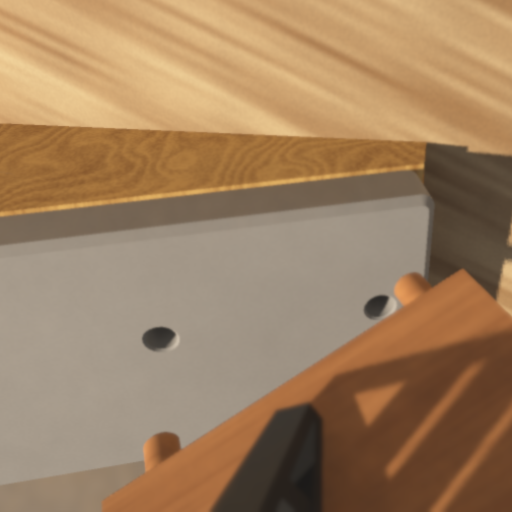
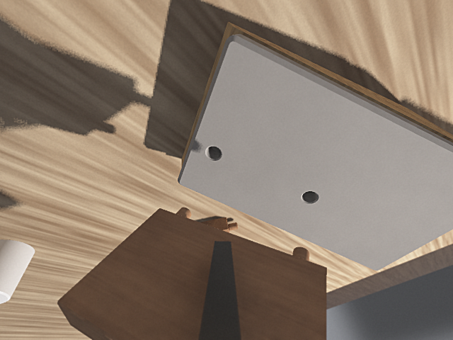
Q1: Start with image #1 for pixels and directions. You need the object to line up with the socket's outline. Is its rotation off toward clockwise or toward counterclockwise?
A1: It's off toward counterclockwise.
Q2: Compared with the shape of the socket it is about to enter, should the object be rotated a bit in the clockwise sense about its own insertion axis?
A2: Yes
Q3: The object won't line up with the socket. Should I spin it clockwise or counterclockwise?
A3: Spin it 21.0° clockwise.
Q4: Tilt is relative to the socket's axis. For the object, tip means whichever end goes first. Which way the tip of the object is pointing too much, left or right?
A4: It points too much to the left.
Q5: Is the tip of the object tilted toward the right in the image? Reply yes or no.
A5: no
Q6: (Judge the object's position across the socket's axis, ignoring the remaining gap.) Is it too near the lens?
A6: Yes
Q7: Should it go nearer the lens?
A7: No
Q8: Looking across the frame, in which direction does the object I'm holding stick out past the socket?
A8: To the right.
